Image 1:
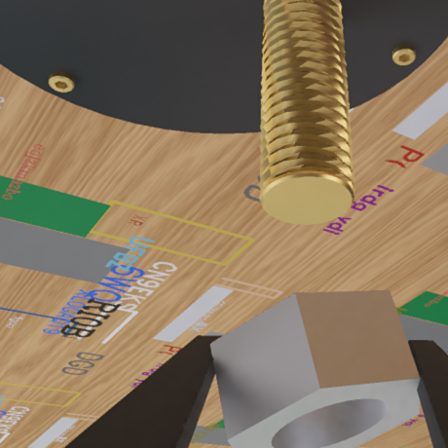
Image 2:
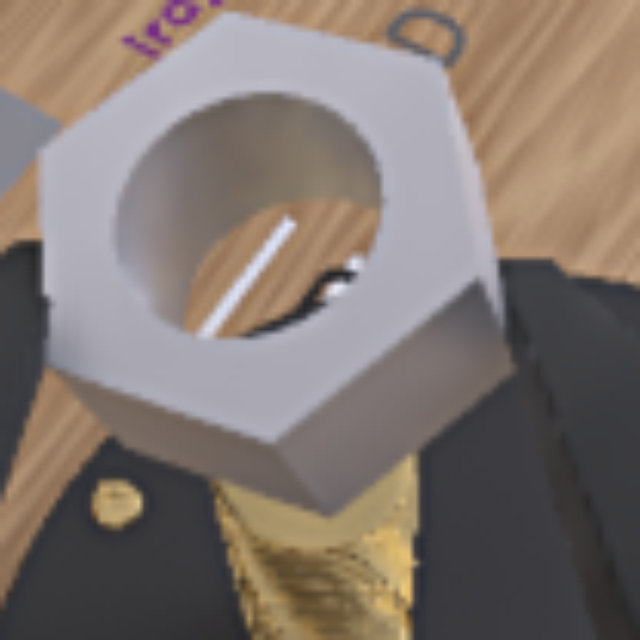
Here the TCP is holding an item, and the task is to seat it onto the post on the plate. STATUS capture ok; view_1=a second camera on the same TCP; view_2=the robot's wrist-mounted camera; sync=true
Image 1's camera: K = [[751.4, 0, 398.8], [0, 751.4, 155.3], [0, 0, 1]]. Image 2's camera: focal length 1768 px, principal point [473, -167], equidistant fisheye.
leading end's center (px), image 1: [307, 336]
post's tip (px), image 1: [307, 201]
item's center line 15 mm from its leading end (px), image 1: [328, 414]
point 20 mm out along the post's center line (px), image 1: [310, 290]
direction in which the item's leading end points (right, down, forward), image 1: [-0.31, -0.76, 0.57]
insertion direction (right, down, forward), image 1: [-0.09, -0.80, 0.59]
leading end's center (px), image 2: [305, 309]
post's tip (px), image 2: [311, 454]
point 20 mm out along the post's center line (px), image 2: [301, 364]
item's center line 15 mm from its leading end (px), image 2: [253, 224]
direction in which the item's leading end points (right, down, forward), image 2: [0.18, 0.64, 0.75]
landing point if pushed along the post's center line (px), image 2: [318, 448]
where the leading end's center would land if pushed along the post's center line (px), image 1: [304, 203]

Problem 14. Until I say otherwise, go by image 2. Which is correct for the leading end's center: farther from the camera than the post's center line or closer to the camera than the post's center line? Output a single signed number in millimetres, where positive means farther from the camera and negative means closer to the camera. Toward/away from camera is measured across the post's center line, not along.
0.6

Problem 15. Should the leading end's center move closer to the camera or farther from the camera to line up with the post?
closer

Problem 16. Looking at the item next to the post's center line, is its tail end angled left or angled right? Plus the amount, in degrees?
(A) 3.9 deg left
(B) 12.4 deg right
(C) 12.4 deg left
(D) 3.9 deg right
C

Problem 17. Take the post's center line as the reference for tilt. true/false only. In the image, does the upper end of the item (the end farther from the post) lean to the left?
true

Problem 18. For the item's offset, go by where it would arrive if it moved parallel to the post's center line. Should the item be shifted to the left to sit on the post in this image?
Yes

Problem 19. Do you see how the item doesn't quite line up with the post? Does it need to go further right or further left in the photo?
It needs to go further left.

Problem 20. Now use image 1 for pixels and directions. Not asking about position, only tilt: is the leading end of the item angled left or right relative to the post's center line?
left

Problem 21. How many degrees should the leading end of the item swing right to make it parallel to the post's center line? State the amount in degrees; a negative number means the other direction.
12.3
